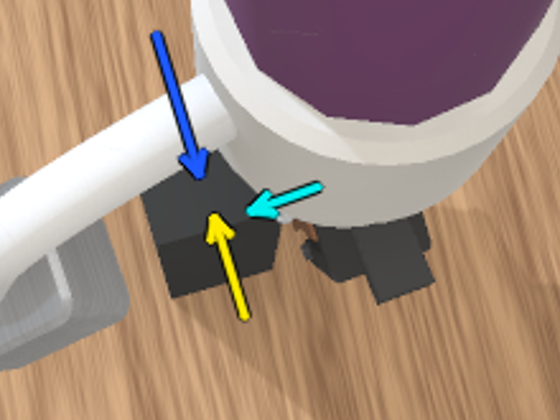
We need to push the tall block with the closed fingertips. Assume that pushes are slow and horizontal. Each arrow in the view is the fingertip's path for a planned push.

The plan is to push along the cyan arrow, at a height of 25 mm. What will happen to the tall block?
It slides along with almost no turn.
